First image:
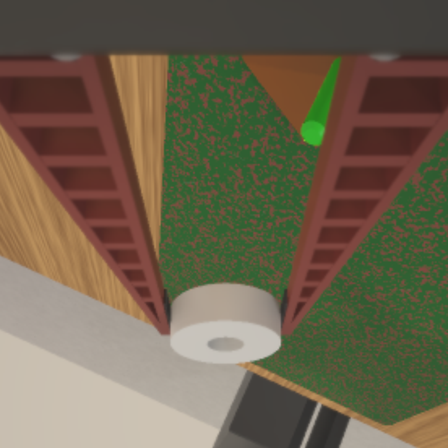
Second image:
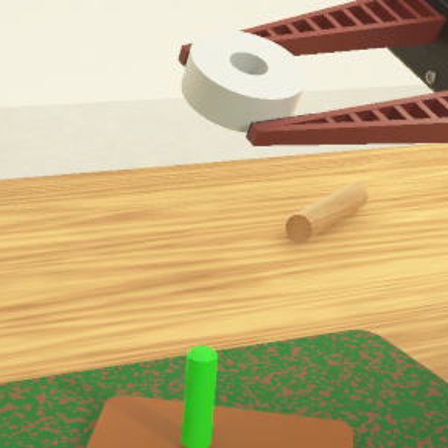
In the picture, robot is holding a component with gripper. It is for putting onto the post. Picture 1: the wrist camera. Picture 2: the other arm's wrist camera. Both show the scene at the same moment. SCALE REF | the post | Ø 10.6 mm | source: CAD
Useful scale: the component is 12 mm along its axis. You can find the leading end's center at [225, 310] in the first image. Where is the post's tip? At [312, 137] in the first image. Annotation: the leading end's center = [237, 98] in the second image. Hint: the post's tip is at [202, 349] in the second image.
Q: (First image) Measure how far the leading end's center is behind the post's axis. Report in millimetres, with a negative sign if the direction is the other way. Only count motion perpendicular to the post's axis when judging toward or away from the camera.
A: -5.8
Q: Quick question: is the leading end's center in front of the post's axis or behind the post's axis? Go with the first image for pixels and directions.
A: In front
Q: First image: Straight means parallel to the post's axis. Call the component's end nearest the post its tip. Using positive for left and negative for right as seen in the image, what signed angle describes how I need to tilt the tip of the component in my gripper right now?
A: -23°
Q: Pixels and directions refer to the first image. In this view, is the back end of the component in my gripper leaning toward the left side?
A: No
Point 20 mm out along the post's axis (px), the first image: [293, 176]
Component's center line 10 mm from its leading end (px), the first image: [225, 338]
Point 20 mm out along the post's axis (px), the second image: [206, 295]
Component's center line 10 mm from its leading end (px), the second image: [246, 69]
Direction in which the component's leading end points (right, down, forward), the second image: [-0.22, 0.65, 0.73]
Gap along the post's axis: 83.6 mm
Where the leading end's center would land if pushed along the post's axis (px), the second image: [216, 346]
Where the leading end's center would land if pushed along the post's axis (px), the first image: [314, 123]
